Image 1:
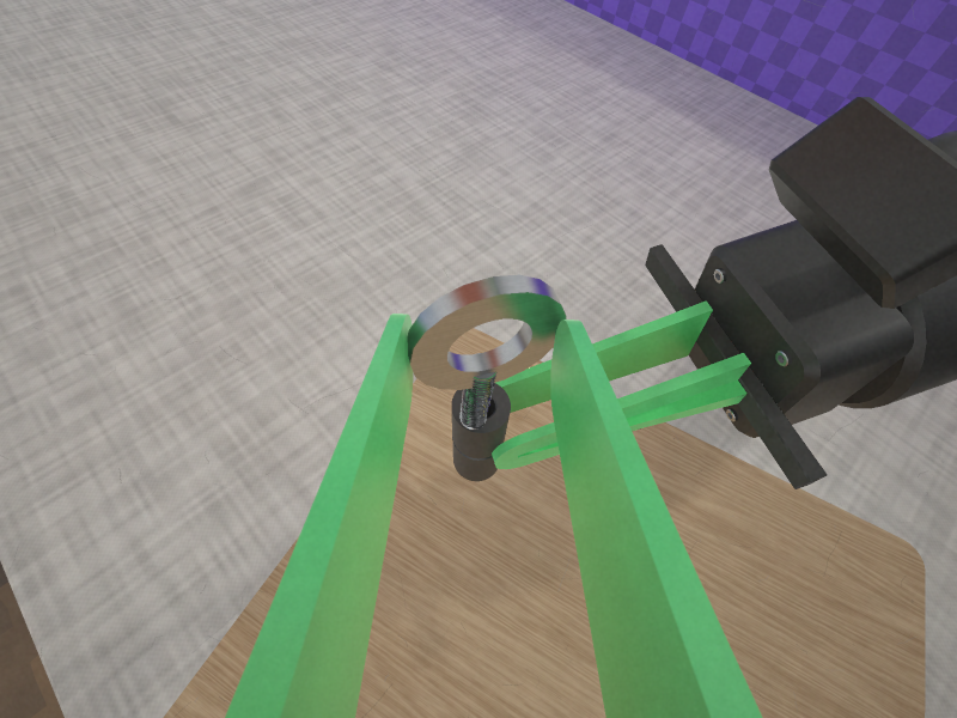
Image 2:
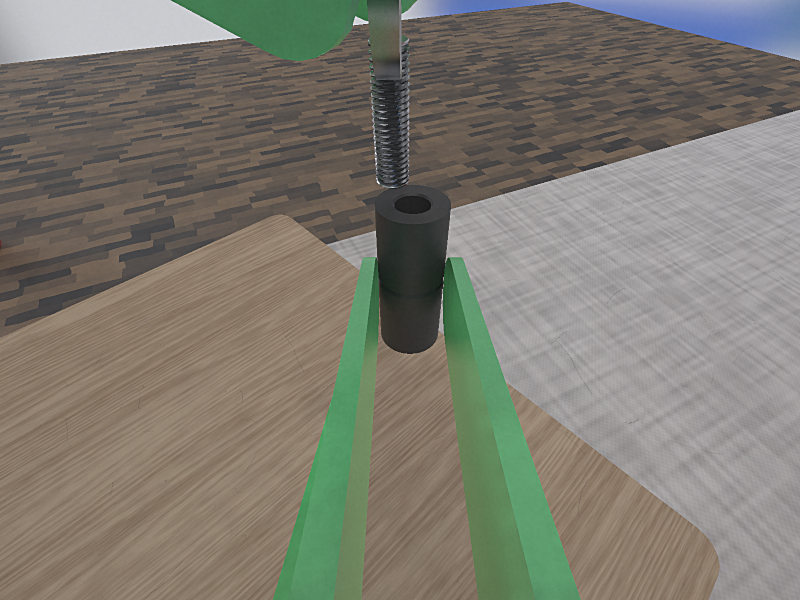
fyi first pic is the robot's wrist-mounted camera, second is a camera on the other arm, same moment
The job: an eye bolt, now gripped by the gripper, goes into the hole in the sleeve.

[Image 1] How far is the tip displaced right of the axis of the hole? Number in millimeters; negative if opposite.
-2.2
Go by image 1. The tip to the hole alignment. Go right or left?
right
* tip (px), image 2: (392, 181)
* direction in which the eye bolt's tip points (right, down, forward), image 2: [0.01, 0.69, 0.73]
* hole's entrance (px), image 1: (481, 405)
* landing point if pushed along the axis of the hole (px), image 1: (472, 422)
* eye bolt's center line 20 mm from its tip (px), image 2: (390, 91)
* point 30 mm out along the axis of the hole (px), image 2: (416, 58)
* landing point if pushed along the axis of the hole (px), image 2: (392, 194)
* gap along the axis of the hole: 3.5 mm
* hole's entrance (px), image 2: (412, 203)
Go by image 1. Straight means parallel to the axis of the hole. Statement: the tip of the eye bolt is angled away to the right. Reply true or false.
false
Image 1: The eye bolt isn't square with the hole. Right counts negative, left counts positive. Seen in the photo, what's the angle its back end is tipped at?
-3°
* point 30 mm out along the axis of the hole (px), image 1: (485, 351)
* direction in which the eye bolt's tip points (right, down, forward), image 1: [-0.08, 0.53, 0.84]
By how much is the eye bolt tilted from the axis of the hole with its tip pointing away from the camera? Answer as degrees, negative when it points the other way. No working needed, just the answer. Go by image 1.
0
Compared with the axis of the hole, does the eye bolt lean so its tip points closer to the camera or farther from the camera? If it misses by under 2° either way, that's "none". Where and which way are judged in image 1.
none
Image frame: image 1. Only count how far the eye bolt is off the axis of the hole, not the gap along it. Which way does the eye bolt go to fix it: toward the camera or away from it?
Away from the camera, 6.0 mm.
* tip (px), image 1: (473, 417)
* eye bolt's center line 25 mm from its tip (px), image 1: (480, 374)
